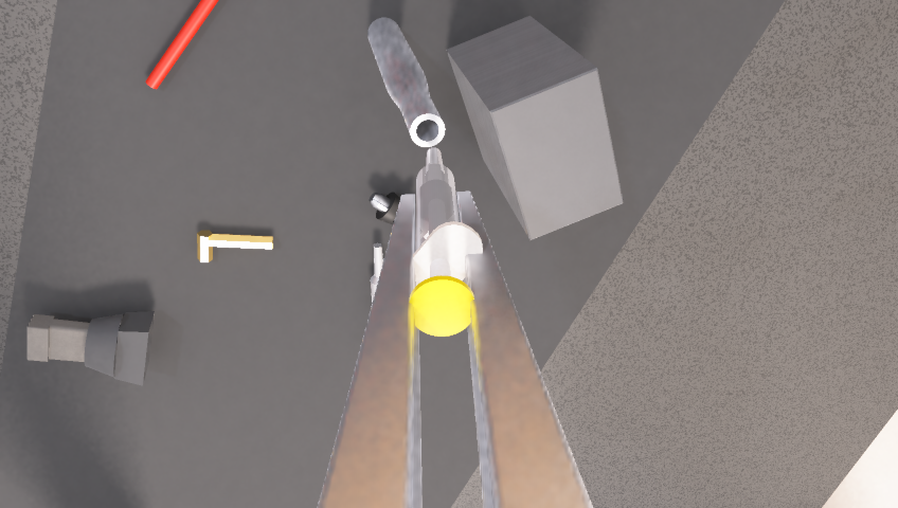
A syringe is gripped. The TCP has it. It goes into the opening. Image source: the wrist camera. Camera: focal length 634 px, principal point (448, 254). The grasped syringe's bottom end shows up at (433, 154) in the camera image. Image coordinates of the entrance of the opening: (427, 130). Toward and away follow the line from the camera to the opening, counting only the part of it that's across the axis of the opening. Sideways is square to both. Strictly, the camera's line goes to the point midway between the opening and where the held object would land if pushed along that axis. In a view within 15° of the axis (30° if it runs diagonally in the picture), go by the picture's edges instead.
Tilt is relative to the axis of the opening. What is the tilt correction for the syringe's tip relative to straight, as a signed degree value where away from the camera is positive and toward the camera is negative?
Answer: -8.4°

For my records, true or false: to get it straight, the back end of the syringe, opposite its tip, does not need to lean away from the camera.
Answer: False

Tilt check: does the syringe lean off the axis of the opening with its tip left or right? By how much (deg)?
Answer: Right, 6.7°

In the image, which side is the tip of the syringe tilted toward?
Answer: Right

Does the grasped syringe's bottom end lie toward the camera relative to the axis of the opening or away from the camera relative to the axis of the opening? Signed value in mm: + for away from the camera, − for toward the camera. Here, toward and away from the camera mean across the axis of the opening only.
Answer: 6.1
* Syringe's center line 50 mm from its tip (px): (437, 230)
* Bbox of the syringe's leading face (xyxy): [426, 147, 441, 161]
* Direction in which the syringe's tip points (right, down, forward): [-0.04, -0.47, 0.88]
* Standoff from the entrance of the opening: 3.1 mm
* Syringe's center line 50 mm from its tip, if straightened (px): (474, 246)
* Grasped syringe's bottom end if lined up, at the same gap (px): (429, 134)
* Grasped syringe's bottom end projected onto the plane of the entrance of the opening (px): (431, 149)
